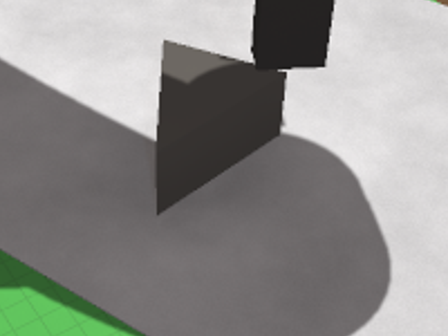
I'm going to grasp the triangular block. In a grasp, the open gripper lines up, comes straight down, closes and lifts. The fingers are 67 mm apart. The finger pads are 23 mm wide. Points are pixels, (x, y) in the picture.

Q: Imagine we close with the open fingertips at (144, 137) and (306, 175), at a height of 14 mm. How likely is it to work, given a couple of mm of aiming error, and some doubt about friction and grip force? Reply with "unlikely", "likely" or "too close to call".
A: likely
